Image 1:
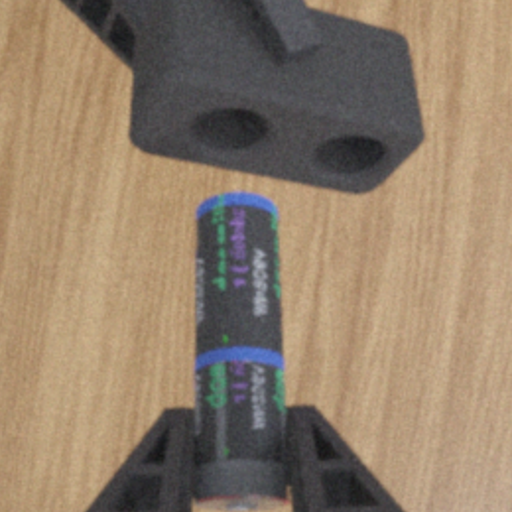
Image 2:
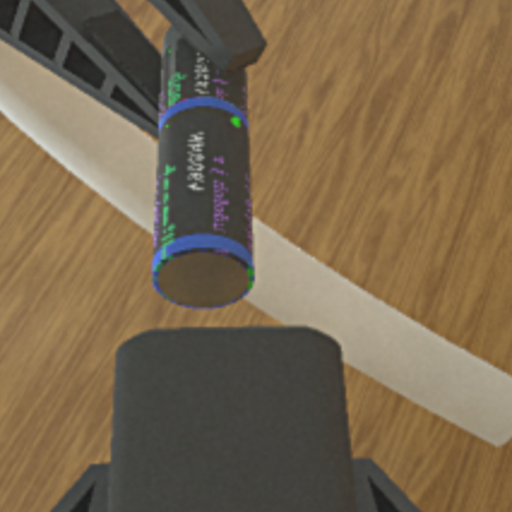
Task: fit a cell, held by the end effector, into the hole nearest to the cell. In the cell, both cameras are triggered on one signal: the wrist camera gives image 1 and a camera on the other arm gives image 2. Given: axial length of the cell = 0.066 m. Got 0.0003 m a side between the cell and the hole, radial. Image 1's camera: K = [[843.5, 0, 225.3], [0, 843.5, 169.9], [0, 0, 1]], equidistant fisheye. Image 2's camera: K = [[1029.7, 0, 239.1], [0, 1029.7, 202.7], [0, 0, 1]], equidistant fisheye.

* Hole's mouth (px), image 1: (229, 135)
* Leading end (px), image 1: (236, 211)
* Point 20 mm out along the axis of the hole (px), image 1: (230, 207)
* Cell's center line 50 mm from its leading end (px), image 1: (240, 431)
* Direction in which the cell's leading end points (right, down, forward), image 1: [-0.01, -0.85, 0.53]
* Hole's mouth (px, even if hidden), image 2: (232, 397)
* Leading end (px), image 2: (203, 281)
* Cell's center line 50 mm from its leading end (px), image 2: (204, 89)
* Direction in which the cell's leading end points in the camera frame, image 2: [0.02, 0.75, -0.66]
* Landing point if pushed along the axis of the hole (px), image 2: (203, 396)
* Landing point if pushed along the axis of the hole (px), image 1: (235, 124)

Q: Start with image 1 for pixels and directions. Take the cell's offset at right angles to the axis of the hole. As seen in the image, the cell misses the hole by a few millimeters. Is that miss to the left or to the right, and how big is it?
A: To the right, 1.5 mm

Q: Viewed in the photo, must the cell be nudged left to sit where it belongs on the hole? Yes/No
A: Yes

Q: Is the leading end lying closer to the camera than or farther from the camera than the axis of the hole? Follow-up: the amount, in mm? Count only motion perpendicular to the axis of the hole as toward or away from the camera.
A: Closer, 4.5 mm

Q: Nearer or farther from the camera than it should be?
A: nearer

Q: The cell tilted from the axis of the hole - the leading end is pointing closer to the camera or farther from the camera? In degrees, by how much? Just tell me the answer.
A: Closer, 0.2°

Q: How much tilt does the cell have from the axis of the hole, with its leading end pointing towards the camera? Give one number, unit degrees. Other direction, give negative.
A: 0.2
